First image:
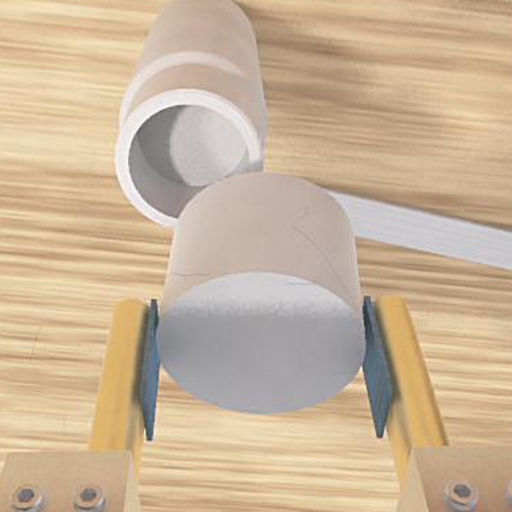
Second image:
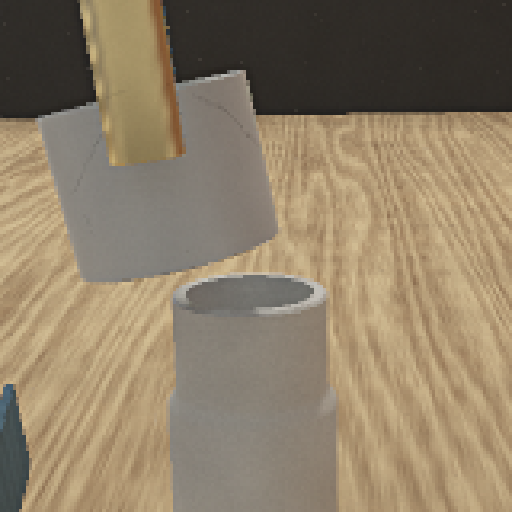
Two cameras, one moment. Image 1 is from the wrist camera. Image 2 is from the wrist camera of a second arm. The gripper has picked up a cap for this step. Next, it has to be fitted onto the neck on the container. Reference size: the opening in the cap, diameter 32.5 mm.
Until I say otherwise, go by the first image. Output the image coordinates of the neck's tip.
(189, 165)

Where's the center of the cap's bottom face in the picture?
(263, 247)

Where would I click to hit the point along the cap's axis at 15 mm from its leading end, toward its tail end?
(261, 297)

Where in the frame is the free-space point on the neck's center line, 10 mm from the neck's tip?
(187, 184)

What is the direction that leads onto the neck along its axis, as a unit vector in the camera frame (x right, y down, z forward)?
[0.00, -0.57, 0.82]

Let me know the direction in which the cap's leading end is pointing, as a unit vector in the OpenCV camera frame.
[0.06, -0.71, 0.70]

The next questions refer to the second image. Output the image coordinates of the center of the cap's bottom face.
(180, 253)

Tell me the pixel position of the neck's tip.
(249, 291)

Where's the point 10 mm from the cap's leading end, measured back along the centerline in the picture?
(167, 199)

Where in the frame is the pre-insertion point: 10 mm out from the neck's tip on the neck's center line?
(248, 242)

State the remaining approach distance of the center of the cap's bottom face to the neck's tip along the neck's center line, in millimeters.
12 mm

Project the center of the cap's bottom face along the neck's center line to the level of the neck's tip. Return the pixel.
(183, 316)

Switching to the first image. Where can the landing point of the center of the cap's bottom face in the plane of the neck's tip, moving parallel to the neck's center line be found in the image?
(261, 221)

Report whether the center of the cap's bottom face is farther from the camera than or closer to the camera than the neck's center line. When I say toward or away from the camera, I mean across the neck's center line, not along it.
farther

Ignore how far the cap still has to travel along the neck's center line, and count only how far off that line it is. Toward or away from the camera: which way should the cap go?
Toward the camera

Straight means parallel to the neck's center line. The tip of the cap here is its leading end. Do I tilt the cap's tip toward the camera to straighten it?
No.

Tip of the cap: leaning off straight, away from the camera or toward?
Toward

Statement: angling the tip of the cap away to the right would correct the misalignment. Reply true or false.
false

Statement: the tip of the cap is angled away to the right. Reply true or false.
true

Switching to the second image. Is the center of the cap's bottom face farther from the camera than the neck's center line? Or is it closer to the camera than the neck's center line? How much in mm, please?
16 mm closer

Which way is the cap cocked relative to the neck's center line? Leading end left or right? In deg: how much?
11° right
